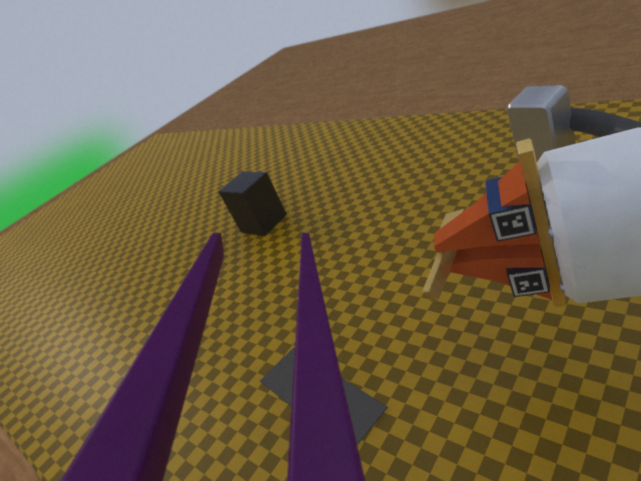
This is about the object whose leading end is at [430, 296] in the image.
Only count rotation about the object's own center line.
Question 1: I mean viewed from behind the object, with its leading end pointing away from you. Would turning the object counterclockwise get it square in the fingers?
Yes
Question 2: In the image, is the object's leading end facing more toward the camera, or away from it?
Toward
